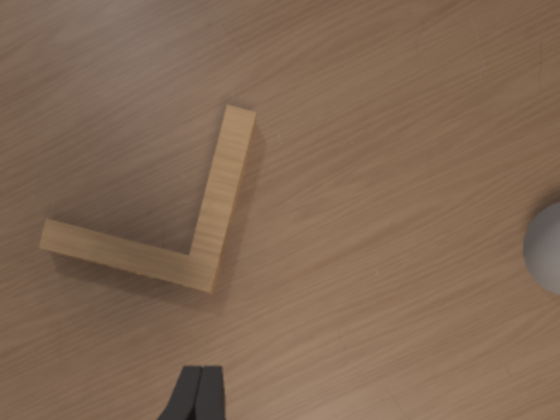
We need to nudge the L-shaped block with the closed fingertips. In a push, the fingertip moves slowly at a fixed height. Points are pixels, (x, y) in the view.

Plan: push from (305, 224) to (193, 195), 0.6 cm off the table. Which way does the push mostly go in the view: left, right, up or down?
left

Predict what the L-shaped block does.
It slides, and turns counterclockwise by about 15° (seen from above).
